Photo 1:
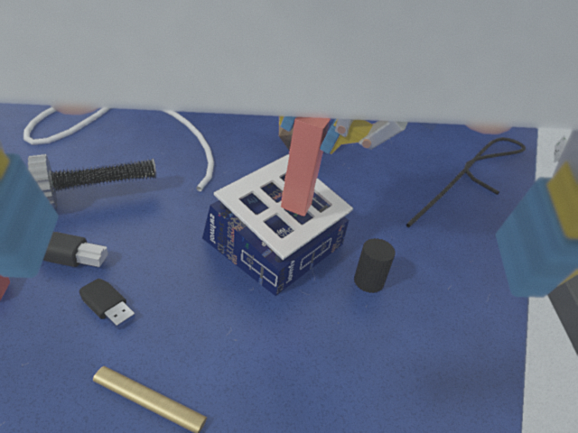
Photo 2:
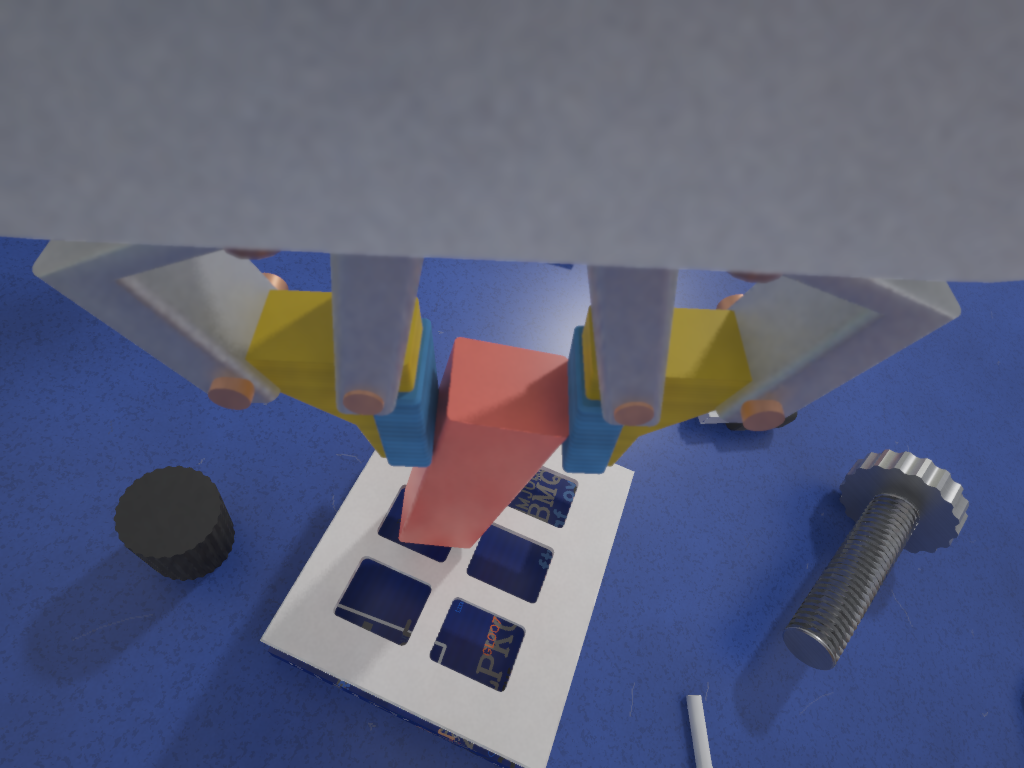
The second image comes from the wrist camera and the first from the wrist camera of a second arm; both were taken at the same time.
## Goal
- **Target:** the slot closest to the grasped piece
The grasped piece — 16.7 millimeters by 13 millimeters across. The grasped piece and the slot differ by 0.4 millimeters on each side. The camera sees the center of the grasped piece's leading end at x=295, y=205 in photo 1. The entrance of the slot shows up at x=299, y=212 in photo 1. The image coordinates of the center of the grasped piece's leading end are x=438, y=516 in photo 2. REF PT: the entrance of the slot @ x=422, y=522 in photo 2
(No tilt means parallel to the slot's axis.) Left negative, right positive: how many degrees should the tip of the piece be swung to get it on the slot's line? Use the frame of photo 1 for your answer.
-7.8°
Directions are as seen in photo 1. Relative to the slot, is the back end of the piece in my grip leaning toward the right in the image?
No
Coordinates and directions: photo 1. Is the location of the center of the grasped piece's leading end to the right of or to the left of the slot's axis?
Left
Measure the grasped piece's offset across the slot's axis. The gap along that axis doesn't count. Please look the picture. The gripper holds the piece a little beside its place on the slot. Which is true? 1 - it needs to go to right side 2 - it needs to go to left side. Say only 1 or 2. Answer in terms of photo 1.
1
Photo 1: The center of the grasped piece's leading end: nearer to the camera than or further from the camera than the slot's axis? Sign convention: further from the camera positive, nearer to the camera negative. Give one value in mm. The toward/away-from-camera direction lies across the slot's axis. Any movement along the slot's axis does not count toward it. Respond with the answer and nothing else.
0.4
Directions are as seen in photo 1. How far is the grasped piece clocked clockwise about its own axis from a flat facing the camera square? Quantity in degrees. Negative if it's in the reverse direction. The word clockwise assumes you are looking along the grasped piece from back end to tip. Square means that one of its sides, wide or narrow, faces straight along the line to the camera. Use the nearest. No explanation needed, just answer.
14.3
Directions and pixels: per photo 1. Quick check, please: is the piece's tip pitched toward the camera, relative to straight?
Yes
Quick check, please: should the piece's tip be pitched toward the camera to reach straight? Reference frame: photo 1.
No
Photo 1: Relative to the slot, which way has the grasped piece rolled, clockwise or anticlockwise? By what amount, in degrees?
20.3° anticlockwise
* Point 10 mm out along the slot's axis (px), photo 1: x=303, y=202
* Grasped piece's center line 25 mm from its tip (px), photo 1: x=301, y=174
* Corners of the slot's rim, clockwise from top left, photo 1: x=282, y=208, x=296, y=200, x=315, y=216, x=301, y=225
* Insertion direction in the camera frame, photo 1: [-0.25, 0.65, 0.72]
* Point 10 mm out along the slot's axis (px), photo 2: x=422, y=507
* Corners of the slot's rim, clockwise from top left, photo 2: x=403, y=482, x=468, y=511, x=443, y=564, x=374, y=533
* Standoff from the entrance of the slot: 4.2 mm
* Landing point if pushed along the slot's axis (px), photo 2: x=438, y=523
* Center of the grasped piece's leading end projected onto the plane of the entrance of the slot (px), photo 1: x=294, y=210
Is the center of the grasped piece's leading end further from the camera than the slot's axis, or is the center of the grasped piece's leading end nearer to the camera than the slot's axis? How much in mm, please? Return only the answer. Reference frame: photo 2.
0.2 mm nearer
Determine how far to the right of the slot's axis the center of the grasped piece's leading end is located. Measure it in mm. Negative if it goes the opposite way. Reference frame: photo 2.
3.6
